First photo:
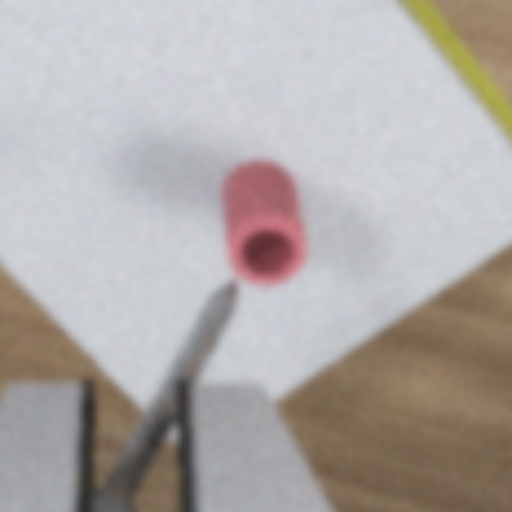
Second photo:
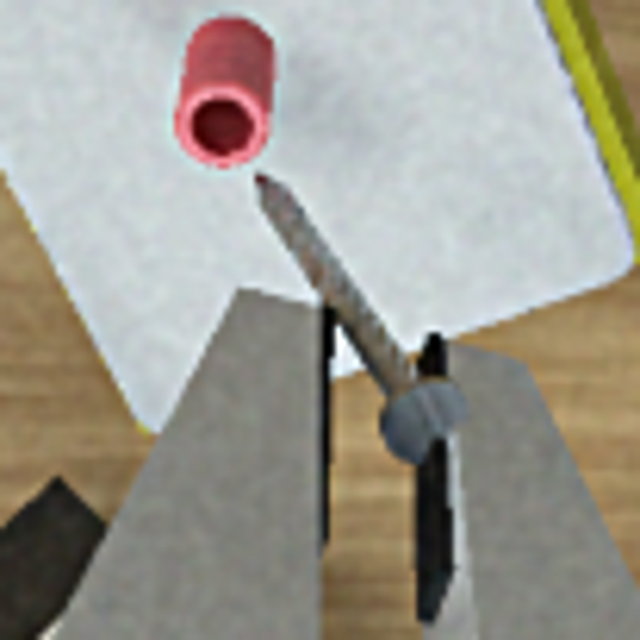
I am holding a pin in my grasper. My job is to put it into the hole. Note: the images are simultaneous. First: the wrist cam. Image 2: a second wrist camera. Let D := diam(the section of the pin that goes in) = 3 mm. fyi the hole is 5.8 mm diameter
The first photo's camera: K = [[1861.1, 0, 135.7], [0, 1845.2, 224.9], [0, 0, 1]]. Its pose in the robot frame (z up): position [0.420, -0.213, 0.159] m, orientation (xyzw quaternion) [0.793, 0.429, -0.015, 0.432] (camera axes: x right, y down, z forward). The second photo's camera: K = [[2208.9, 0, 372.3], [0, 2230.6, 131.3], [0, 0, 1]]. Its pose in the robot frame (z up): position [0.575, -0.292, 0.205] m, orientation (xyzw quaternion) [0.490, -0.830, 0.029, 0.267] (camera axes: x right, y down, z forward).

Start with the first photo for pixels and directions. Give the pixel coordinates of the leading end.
(235, 279)
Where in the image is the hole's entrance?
(267, 252)
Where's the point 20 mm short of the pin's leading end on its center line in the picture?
(174, 391)
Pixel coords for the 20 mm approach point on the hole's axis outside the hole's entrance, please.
(280, 347)
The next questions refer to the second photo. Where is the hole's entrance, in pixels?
(221, 126)
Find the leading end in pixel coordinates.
(258, 174)
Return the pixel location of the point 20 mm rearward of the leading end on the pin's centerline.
(334, 287)
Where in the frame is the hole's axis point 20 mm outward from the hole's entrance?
(206, 238)
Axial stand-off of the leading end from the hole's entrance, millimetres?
7 mm
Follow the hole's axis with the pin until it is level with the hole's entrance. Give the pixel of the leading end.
(261, 140)
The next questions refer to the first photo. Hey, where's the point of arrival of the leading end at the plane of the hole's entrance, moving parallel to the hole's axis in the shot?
(232, 250)
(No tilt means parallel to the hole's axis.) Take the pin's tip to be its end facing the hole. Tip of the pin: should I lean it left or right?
Left.
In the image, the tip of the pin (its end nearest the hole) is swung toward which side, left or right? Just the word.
right
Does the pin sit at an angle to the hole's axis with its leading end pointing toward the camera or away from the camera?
toward
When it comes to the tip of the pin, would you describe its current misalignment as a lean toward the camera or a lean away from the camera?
Toward
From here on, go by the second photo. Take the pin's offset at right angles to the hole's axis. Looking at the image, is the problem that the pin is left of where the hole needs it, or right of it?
It's right of it.
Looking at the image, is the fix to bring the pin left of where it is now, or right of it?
The fix is to bring it left.
